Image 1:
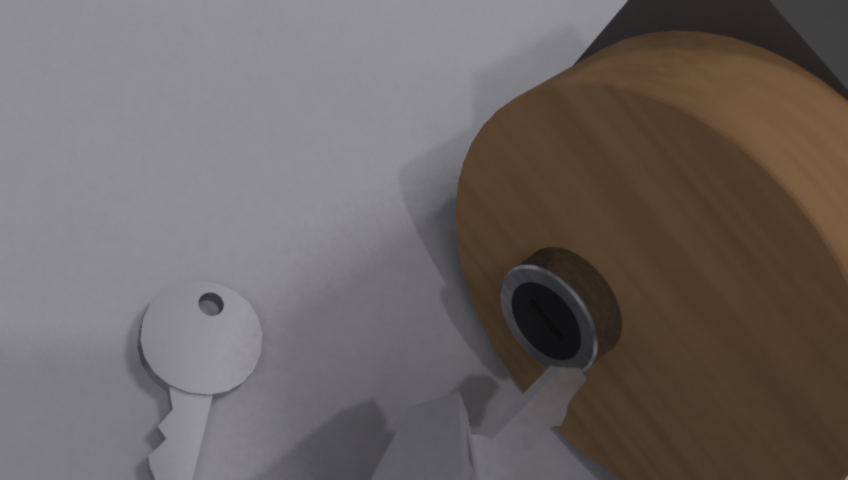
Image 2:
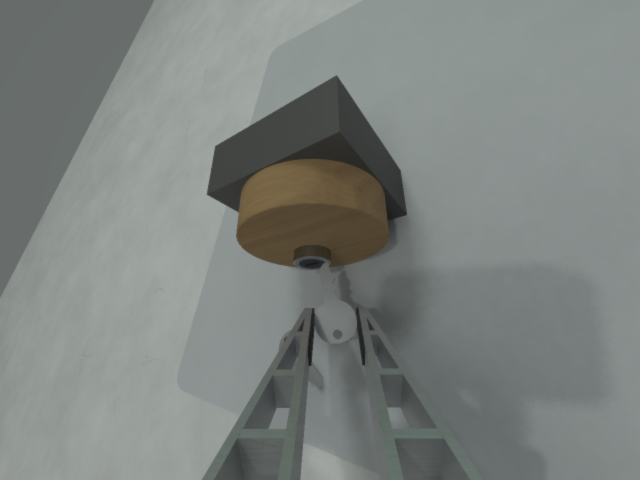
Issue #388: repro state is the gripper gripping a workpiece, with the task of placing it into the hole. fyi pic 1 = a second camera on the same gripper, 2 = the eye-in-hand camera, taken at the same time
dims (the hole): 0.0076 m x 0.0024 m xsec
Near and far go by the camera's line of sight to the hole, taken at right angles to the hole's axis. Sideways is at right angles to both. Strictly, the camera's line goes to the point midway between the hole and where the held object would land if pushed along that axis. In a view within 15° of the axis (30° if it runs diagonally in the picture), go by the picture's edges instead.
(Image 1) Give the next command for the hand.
Tilt the workpiece's back end 6 degrees toward the top of the picture and 5 degrees to the near side, pivoting on its tip. Twist it 30 degrees counterclockwise, as seen from its back end. Move the workpiece 8.9 mm toward the top of the picture and 1.3 mm to the far side. Then push it straight in.
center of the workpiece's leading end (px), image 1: (578, 373)
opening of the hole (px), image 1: (545, 321)
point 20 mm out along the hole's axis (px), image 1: (453, 391)
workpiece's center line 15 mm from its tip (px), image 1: (514, 441)
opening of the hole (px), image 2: (312, 263)
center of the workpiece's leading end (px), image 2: (325, 263)
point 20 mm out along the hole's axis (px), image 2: (312, 303)
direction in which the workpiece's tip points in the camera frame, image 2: [-0.15, -0.90, 0.40]
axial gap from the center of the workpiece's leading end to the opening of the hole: 2.3 mm
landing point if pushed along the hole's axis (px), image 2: (325, 259)
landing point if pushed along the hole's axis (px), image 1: (587, 365)
